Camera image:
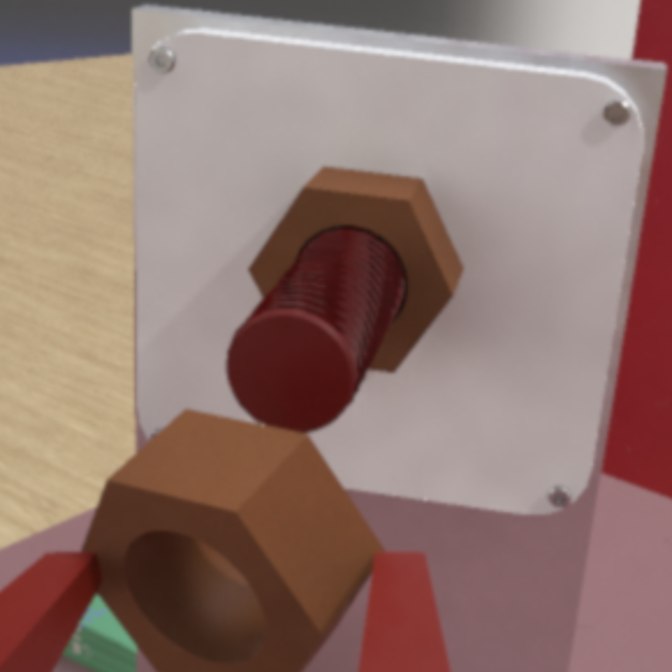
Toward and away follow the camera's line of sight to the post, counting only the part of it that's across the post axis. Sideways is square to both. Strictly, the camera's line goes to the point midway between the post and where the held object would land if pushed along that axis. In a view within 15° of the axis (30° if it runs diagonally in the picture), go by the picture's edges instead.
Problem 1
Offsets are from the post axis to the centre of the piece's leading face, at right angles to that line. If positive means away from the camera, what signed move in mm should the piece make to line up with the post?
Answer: -11 mm
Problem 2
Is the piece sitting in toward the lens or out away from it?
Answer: out
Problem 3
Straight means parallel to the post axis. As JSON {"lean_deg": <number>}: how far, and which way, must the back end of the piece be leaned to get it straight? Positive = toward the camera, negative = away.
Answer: {"lean_deg": 18}
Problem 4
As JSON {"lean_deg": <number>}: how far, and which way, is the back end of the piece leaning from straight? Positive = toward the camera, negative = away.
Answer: {"lean_deg": -18}
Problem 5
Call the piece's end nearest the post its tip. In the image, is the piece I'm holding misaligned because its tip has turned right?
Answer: Yes
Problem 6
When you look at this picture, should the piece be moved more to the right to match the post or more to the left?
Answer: left
